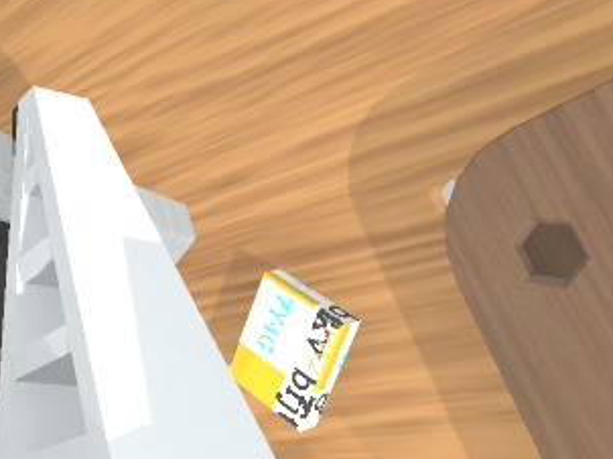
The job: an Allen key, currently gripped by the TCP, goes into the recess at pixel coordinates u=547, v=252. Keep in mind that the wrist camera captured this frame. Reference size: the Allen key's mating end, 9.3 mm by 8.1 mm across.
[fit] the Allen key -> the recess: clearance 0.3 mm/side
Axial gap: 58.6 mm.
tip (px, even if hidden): (167,233)
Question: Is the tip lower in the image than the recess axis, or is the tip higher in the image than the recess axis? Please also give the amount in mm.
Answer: 12.6 mm higher
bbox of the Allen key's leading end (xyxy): [142, 206, 192, 261]
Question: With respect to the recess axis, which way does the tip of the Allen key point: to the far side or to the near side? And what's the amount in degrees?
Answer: 15 degrees to the far side
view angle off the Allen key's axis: 32 degrees
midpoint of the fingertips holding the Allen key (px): (14,139)
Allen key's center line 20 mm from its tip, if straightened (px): (52,250)
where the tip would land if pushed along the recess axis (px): (395,201)
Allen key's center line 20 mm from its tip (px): (79,204)
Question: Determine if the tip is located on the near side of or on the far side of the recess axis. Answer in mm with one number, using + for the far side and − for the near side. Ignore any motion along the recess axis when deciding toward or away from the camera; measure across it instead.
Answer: +21.8
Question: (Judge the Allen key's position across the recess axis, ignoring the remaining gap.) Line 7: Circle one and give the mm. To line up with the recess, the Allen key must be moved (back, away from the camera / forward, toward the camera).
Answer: Forward, toward the camera, 21.8 mm
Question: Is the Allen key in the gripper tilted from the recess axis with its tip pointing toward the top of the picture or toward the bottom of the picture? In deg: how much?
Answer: 13 degrees down
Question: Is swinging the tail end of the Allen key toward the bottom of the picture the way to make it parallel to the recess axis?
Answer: yes
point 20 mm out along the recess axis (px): (488,267)
